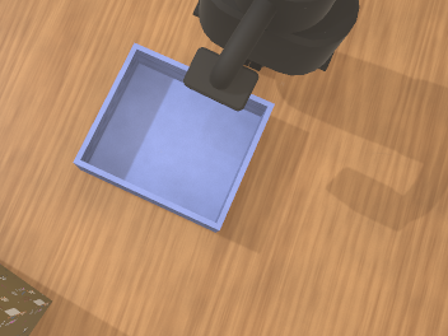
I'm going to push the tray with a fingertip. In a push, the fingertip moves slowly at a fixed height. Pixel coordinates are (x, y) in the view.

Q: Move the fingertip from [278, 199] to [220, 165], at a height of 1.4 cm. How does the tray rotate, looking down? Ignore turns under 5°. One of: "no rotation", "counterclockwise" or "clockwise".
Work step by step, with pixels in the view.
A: In the view, it goes mostly left.
The center of mass is at [175, 139].
The push's line passes through the center of mass.
Pushing left, through the center of mass, slides it with almost no turn.
Answer: no rotation
